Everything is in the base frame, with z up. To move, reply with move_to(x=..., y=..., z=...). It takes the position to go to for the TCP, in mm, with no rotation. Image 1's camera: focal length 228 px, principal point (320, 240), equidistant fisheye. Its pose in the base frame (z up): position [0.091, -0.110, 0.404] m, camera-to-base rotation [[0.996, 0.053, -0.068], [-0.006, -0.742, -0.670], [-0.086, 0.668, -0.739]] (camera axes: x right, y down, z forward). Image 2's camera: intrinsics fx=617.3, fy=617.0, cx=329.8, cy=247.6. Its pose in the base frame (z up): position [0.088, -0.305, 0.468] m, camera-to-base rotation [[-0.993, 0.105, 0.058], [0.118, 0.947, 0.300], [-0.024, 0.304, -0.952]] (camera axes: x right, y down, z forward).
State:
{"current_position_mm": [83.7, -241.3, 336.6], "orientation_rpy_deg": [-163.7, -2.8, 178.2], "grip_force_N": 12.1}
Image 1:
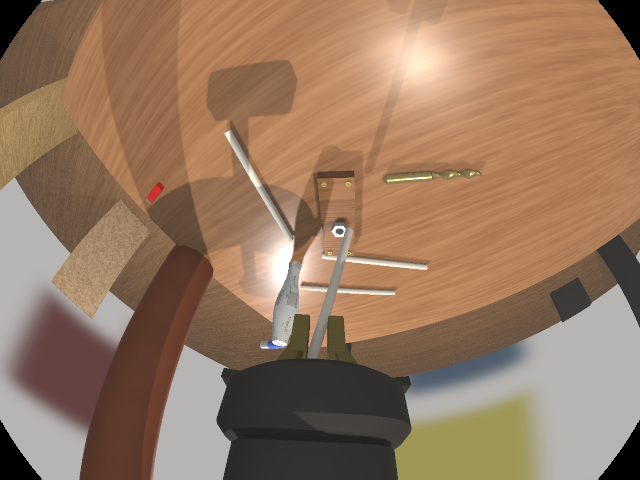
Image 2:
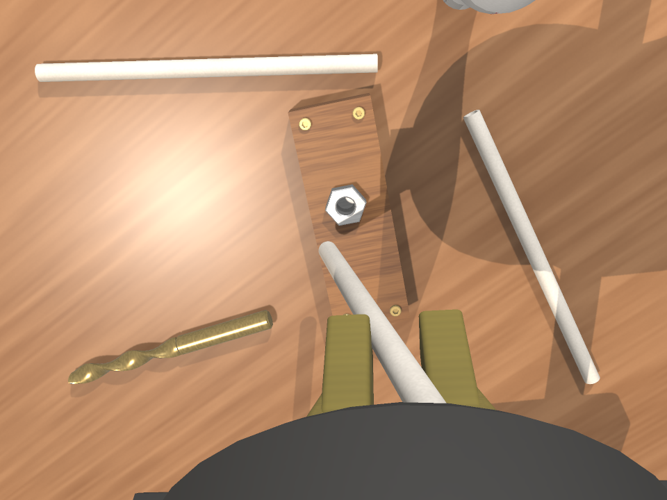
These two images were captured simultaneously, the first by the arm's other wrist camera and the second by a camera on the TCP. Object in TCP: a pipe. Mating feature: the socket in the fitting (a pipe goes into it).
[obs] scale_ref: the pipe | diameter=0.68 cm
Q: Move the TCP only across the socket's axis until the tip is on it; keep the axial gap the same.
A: move_to(x=75.6, y=-253.7, z=336.6)

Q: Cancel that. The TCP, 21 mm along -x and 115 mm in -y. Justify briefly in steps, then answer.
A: Now at [83.7, -241.3, 336.6]
Move by [-21.0, -115.0, 0.0]
x: 83.7 - 21.0 = 62.7
y: -241.3 - 115.0 = -356.3
z: 336.6 + 0.0 = 336.6
=> move_to(x=62.7, y=-356.3, z=336.6)

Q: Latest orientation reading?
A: [-163.7, -2.8, 178.2]
